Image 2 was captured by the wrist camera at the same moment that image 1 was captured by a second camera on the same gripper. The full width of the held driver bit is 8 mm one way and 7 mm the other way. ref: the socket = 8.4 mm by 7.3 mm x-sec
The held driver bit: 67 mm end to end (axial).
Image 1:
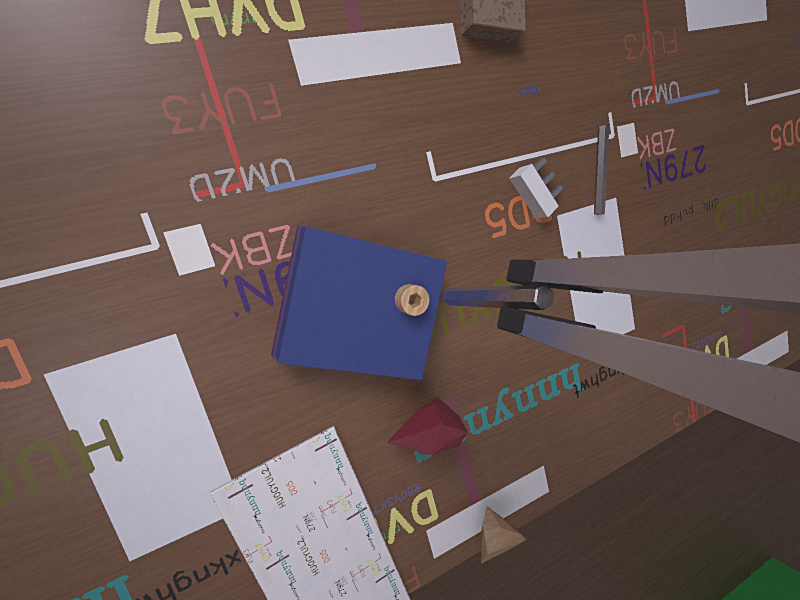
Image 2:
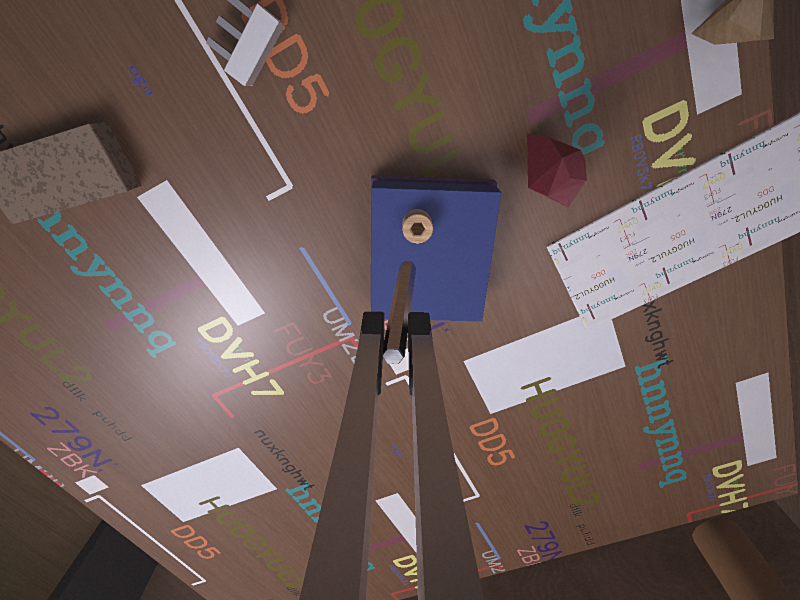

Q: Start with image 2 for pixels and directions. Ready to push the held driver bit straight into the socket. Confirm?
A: No. Swing the held driver bit's tail end 6° to the right and 3° toward the viewer, pivoting on its tip. Move the held driver bit 0.69 cm to the right and 0.35 cm toward the viewer. Then push it straight in.
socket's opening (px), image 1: (415, 300)
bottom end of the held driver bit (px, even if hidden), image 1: (449, 296)
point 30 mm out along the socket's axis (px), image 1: (439, 307)
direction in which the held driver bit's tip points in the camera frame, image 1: [-0.32, 0.00, 0.95]
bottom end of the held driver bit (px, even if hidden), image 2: (407, 267)
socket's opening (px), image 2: (417, 229)
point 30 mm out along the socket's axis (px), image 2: (420, 247)
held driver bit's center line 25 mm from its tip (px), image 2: (403, 293)
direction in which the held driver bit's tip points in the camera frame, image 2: [0.09, -0.51, 0.86]
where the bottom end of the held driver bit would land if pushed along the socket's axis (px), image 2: (406, 236)
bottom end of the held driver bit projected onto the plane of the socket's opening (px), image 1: (411, 288)
